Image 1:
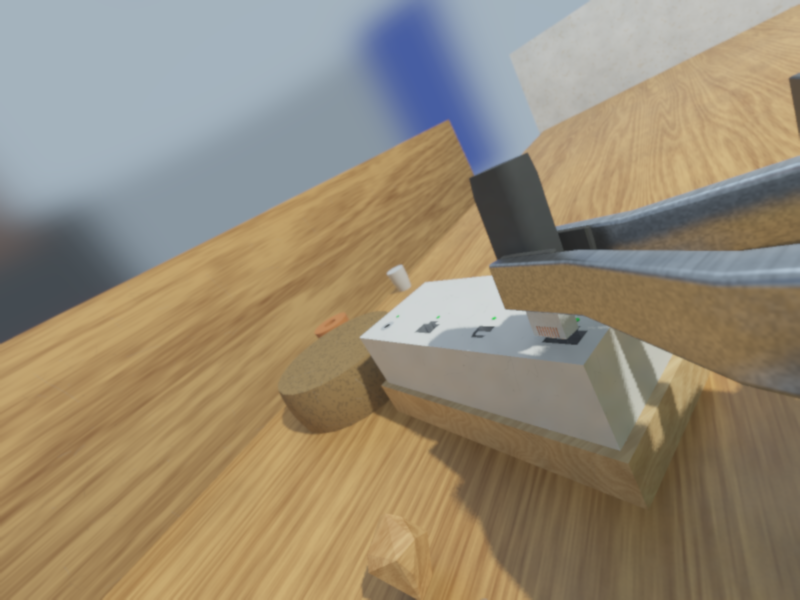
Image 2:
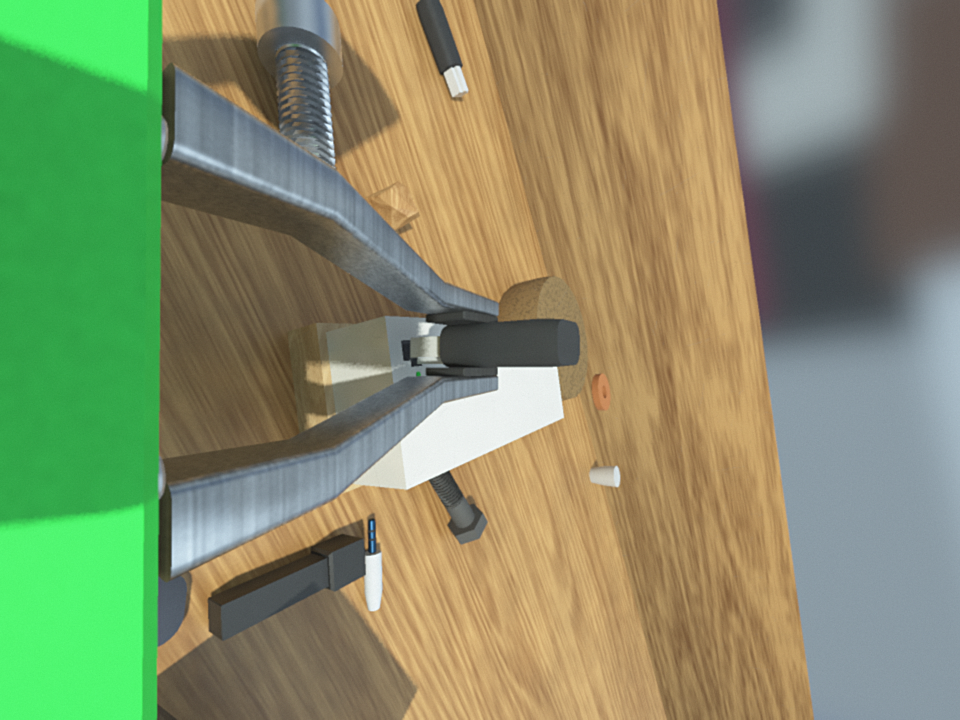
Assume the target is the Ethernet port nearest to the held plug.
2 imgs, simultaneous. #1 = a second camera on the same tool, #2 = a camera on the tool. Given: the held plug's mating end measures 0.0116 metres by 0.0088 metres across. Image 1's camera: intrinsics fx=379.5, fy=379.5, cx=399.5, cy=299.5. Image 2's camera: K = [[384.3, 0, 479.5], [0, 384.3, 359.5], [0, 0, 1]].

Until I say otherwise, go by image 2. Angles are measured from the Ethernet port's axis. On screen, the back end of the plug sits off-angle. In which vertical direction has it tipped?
Down
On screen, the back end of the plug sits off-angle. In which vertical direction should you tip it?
Up
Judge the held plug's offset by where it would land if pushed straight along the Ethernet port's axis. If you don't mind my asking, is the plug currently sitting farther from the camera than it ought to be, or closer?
farther
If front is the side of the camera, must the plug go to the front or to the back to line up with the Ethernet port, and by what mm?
To the front, 1.8 mm.
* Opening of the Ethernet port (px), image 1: x=564, y=336
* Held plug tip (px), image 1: x=556, y=332
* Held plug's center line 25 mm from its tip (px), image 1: x=530, y=259
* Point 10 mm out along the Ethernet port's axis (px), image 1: x=552, y=310
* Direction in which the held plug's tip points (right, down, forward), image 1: [0.40, 0.88, 0.24]
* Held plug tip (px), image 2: x=422, y=348
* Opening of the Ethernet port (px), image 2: x=414, y=350
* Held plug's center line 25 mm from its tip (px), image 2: x=481, y=346
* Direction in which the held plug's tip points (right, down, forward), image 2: [-0.82, 0.01, 0.57]
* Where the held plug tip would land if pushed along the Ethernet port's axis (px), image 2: x=418, y=348
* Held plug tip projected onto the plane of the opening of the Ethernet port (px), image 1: x=558, y=337
